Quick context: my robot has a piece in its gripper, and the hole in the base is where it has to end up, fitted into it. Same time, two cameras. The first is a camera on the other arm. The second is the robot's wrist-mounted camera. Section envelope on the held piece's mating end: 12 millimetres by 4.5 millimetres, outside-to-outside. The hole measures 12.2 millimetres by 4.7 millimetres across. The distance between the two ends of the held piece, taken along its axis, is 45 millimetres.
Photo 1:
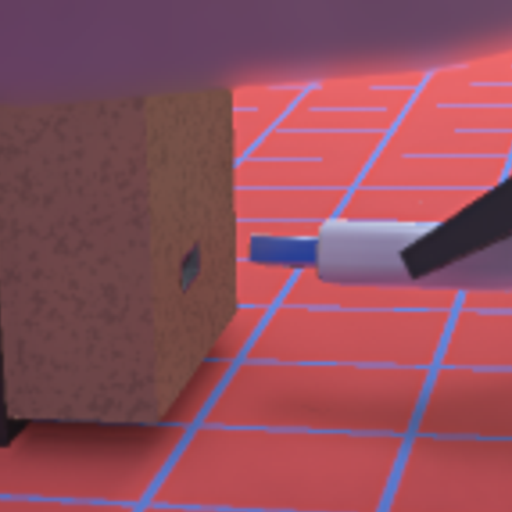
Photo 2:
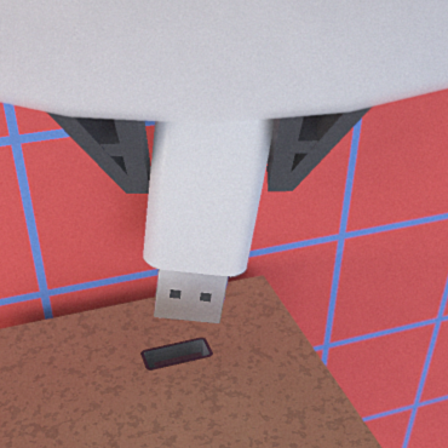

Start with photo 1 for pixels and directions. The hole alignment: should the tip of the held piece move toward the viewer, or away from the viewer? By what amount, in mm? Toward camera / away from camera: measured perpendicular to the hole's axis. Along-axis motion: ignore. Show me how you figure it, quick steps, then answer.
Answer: Photo 1: tip at [260, 251], hole at [190, 266]
Photo 2: tip at [187, 313], hole at [176, 353]
Let g be the gap along the axis, d the offset away from photo 1's camera, and s the offset downward in photo 1
s ≈ -2.7 mm
In photo 1 it looks 11.4 mm out along the axis: 0.97 g + 0.22 d = 11.4
In photo 2 it looks 2.2 mm across the axis (right is positive): -1.0 d + 0.01 s = 2.2
Solving: g = 12.3 mm, d = -2.2 mm
Answer: 2.2 mm away

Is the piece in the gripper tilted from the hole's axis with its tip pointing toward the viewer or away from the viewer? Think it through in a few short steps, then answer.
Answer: If it were straight, the piece would be seen about 79° from end-on
It's seen about 71° from end-on
Its back end leans 79 - 71 = 8° toward the viewer, so its tip points away from the viewer
Answer: Away

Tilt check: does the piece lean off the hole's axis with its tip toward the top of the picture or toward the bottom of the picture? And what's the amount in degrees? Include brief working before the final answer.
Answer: Tip at [260, 251]
30 mm back along its center line: [443, 257]
If it were straight, that would be at [447, 253]
The difference has a component of 4.5 px toward the bottom of the picture
At about 6.41 px/mm, that's 4.5 / 6.41 = 0.7 mm
Its back end leans asin(0.7 / 30) = 1° that way, so its tip points toward the top of the picture
Answer: 1° up

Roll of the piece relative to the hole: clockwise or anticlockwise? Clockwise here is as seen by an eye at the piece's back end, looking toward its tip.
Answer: Clockwise
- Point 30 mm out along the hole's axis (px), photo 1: [371, 269]
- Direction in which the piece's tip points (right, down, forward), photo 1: [-0.89, -0.10, 0.44]
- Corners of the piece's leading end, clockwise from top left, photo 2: [154, 302], [219, 309], [220, 324], [153, 317]
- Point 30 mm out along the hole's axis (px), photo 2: [170, 222]
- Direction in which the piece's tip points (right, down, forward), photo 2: [-0.12, 0.82, 0.56]
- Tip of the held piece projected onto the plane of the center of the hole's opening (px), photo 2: [188, 362]
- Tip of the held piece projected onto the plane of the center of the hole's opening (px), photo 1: [188, 250]
